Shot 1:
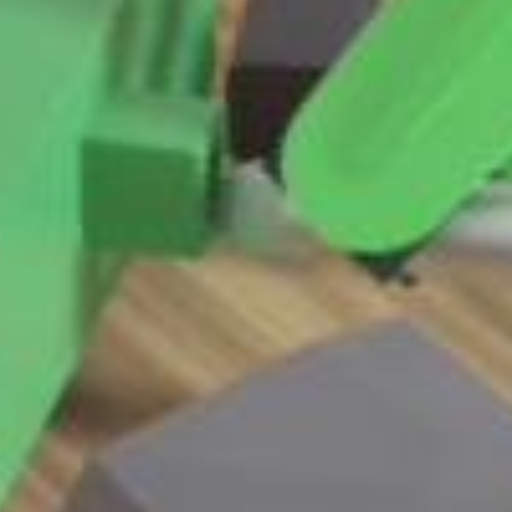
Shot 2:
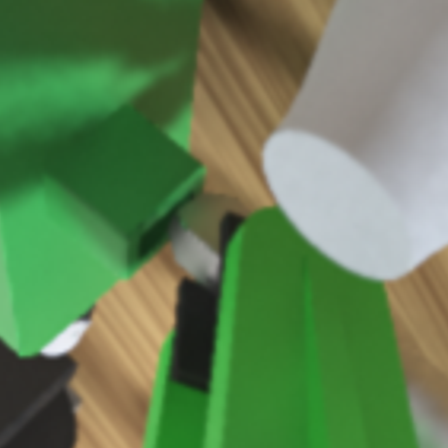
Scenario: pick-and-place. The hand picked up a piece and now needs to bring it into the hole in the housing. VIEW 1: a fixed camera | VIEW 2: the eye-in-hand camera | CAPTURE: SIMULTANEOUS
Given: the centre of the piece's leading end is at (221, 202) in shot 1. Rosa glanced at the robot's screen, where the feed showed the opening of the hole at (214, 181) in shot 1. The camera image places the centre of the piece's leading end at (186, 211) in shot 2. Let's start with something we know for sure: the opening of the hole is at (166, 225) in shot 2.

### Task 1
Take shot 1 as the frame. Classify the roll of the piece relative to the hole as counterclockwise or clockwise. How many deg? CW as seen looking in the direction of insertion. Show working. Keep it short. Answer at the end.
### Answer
Across its tip, its midline runs from (220, 227) to (222, 177)
Matched to the hole, that would run from (222, 224) to (220, 179)
So it's rolled about 14° clockwise
=> clockwise, 14°

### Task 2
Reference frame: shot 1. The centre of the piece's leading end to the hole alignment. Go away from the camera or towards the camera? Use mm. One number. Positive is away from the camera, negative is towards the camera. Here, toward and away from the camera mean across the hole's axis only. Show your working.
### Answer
Shot 1: tip at (221, 202), hole at (214, 181)
Shot 2: tip at (186, 211), hole at (166, 225)
Let g be the gap along the axis, d the offset away from shot 1's camera, and s the offset downward in shot 1
s ≈ 2.1 mm
In shot 1 it looks 1.0 mm out along the axis: 0.98 g + 0.21 d = 1.0
In shot 2 it looks -2.7 mm across the axis (down is positive): -0.8 d - 0.6 s = -2.7
Solving: g = 0.6 mm, d = 1.8 mm
=> -1.8

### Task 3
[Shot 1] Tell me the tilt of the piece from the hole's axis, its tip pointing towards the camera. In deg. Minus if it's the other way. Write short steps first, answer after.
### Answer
If it were straight, the piece would be seen about 78° from end-on
It's seen about 76° from end-on
Its back end leans 78 - 76 = 2° towards the camera, so its tip points away from the camera
=> -2

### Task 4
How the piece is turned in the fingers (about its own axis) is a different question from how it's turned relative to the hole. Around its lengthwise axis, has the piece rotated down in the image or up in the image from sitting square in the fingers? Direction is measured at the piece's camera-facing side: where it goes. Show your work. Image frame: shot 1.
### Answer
Across its tip, its midline runs from (220, 227) to (222, 177)
Square in the fingers, that would run from (218, 228) to (224, 176)
So it's rolled about 17° down in the image
=> down
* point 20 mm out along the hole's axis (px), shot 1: (400, 205)
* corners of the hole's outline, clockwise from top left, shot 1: (222, 129), (221, 203), (206, 233), (206, 159)
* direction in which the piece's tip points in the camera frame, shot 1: [-0.97, -0.10, 0.21]
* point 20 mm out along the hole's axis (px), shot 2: (295, 331)
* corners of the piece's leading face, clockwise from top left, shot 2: (174, 212), (205, 190), (197, 210), (166, 233)
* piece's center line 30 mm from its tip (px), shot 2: (376, 379)
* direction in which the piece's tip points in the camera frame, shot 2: [-0.75, -0.63, 0.21]
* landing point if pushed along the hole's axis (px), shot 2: (182, 208)
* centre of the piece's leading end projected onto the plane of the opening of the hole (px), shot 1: (215, 201)

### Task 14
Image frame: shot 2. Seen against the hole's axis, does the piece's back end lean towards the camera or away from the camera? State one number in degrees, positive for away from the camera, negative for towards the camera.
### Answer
1
